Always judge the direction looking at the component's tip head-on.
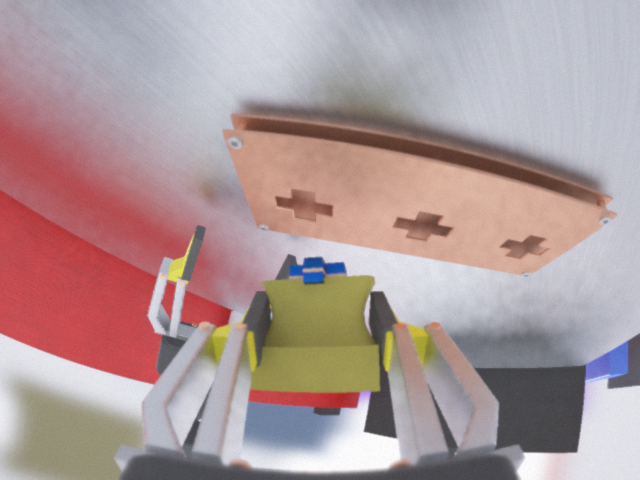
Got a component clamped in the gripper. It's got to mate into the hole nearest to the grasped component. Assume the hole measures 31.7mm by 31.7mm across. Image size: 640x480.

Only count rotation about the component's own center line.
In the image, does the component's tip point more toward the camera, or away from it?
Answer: Away
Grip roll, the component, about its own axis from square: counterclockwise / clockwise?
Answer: Clockwise
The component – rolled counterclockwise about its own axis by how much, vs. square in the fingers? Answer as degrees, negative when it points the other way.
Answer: -10
